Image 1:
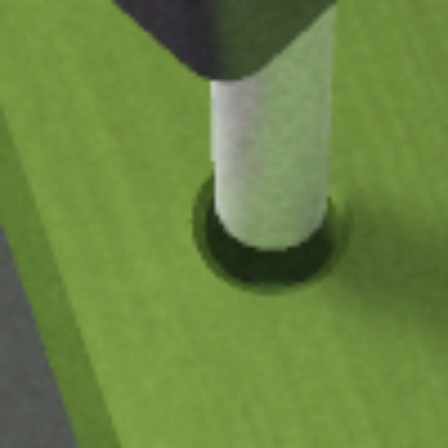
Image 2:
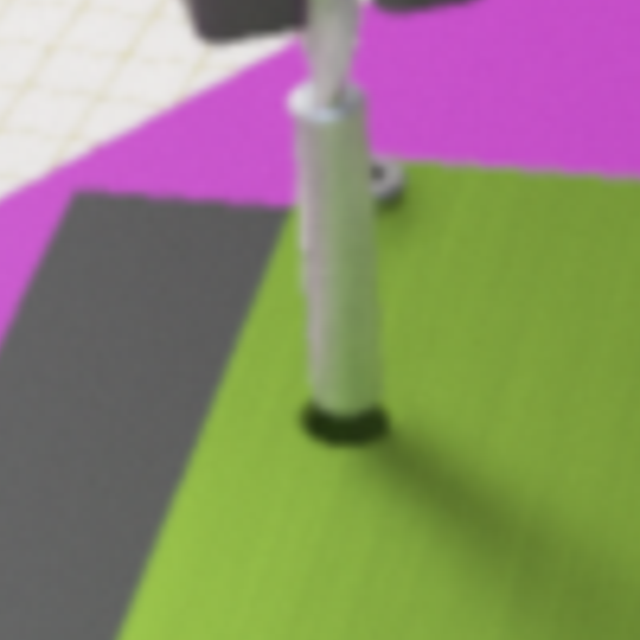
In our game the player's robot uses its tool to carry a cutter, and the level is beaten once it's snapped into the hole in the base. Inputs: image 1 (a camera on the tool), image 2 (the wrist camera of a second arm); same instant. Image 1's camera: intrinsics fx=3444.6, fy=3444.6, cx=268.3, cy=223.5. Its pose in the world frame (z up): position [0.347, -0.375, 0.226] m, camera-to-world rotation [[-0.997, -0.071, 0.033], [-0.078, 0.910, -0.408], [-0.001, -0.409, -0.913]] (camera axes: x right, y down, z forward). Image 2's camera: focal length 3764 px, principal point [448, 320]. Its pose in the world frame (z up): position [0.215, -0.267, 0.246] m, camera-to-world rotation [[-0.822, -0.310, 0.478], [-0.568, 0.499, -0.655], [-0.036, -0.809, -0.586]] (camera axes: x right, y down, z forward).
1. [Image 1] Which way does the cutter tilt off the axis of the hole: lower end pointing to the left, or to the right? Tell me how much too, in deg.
0 degrees

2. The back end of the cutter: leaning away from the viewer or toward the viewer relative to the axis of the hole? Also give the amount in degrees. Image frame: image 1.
0 degrees

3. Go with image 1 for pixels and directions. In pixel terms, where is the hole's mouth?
[271, 221]

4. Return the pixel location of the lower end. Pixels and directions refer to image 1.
[271, 202]

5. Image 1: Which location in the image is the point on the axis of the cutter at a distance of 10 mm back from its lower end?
[271, 109]

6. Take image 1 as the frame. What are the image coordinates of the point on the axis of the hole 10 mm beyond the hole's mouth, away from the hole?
[271, 130]

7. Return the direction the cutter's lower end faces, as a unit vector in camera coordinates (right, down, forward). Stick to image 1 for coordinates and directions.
[0.00, 0.41, 0.91]

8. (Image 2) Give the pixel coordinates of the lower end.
[348, 396]

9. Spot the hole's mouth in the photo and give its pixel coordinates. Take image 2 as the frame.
[348, 416]

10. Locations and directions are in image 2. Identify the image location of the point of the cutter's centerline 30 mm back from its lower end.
[326, 52]

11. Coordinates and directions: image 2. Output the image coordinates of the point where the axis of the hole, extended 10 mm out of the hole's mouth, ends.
[341, 307]

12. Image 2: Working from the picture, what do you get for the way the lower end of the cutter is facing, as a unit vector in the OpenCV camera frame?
[0.04, 0.81, 0.59]

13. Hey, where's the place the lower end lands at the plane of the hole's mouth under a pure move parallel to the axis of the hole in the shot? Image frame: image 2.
[349, 415]

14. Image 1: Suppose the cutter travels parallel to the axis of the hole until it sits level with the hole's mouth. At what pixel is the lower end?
[271, 217]

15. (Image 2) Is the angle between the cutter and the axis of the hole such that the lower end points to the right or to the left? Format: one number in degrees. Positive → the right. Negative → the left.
0
